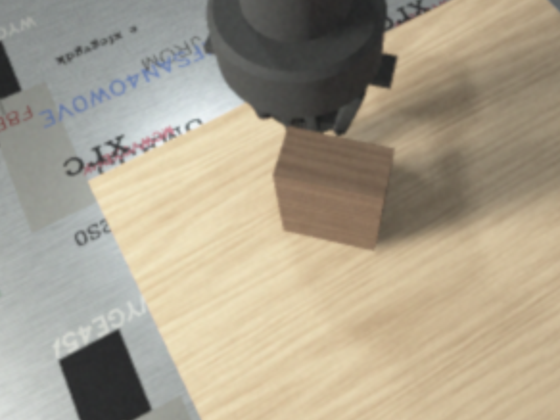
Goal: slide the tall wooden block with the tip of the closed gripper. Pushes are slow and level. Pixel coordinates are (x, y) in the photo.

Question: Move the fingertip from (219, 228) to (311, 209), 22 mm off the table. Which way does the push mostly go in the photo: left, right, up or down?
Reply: right

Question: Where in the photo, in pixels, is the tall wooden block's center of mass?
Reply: (334, 193)

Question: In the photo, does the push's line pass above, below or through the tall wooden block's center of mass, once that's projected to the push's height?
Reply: Through it

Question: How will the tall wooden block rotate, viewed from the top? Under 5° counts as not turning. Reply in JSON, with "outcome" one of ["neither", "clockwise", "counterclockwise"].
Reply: {"outcome": "neither"}
